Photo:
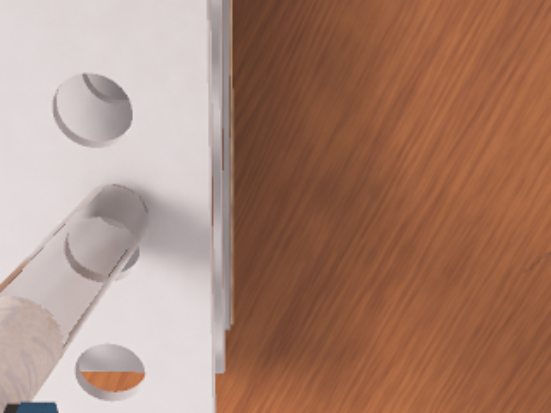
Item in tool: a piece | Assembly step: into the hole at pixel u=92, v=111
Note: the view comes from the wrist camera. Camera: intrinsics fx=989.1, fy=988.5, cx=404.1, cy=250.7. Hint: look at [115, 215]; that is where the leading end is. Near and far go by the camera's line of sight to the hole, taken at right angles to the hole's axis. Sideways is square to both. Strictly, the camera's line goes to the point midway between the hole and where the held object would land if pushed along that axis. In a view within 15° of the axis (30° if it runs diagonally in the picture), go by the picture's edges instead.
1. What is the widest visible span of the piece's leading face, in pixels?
65
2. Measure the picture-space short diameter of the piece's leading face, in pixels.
57
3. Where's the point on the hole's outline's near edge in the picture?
[108, 78]
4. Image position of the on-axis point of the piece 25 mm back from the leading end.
[73, 267]
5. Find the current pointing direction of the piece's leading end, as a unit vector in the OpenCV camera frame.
[0.00, -0.37, 0.93]
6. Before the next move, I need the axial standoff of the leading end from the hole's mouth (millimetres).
1.8
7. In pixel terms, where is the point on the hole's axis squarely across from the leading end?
[90, 114]
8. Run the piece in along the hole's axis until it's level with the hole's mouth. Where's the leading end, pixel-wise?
[117, 211]
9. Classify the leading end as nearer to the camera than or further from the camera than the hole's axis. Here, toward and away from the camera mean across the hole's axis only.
further
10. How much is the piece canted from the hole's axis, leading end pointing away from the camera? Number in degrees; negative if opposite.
1
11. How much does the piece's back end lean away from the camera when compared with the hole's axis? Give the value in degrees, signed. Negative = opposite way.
-1
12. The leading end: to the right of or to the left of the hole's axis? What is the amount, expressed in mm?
11.7 mm right
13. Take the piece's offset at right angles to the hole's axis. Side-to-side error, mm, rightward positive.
11.7 mm
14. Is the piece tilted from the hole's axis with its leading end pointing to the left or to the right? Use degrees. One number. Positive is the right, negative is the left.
7
